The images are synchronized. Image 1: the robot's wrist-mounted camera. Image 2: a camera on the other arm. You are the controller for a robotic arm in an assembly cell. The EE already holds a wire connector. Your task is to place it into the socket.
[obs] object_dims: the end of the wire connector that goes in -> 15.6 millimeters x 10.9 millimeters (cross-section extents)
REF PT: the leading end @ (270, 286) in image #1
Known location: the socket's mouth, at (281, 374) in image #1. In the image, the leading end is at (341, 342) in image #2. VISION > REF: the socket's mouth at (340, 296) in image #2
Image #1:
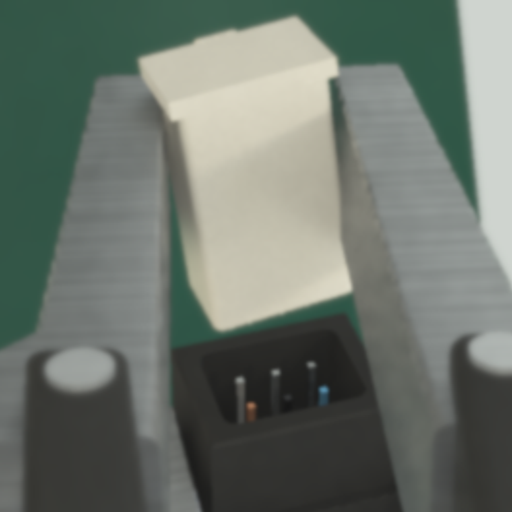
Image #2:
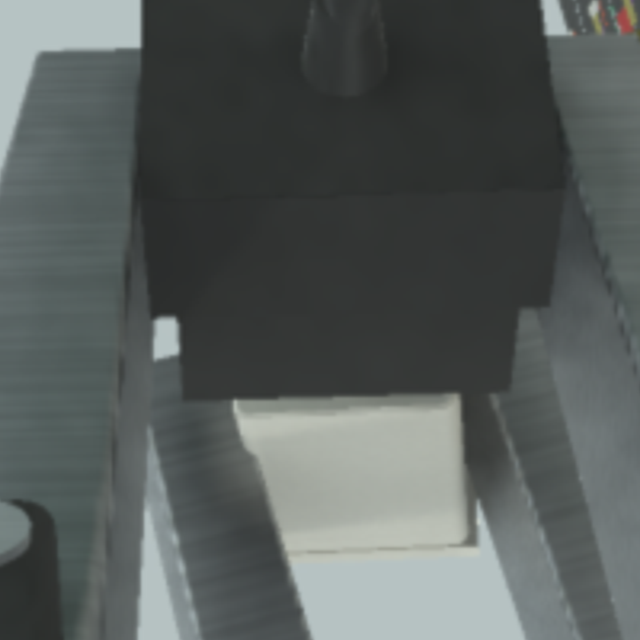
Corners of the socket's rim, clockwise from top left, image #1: (196, 355), (333, 327), (370, 394), (226, 426)
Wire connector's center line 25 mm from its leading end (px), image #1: (238, 81)
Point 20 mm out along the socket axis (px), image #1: (283, 231)
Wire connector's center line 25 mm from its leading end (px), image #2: (366, 480)
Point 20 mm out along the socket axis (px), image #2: (337, 452)
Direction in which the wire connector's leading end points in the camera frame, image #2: [-0.12, -0.49, -0.86]
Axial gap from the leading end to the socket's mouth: 10.2 mm
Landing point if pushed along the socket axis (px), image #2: (343, 258)
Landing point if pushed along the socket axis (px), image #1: (270, 357)
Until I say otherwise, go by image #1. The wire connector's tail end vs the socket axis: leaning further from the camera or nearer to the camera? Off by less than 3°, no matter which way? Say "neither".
Further
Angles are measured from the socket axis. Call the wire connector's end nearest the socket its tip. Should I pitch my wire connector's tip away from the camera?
Yes.
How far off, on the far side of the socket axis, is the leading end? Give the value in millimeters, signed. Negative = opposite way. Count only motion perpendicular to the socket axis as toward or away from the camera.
2.8
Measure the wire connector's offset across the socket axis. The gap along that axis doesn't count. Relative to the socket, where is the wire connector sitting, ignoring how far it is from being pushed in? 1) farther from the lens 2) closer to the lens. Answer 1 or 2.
1
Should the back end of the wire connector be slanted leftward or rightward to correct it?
It should be slanted rightward.
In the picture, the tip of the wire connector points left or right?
right
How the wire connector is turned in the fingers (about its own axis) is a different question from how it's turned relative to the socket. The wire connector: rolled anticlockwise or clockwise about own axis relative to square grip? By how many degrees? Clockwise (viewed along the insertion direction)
Anticlockwise, 16°
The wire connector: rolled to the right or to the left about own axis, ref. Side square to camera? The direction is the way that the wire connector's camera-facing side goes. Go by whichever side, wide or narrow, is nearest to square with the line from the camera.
Right
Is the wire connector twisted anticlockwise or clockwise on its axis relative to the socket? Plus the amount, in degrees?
Anticlockwise, 1°
